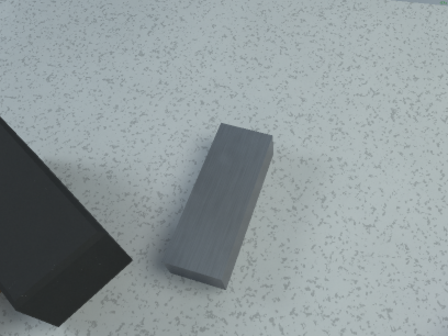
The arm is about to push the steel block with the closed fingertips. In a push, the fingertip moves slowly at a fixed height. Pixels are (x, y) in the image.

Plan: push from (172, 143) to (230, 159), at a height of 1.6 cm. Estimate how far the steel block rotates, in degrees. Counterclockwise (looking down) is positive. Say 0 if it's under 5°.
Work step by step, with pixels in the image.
In the image, it goes mostly right.
The center of mass is at (223, 202).
The push's line passes above the center of mass.
Pushing right, above the center of mass, turns it clockwise.
Answer: -22
